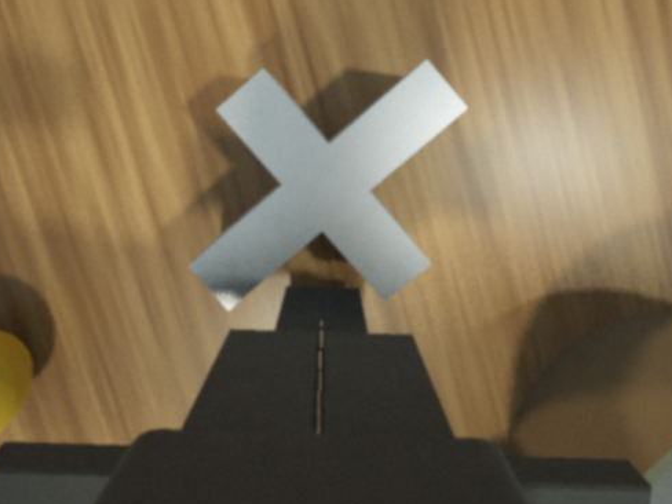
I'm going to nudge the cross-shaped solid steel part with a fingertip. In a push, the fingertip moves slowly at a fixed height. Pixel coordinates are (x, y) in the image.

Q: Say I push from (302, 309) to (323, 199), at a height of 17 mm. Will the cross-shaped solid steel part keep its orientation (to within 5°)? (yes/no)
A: yes
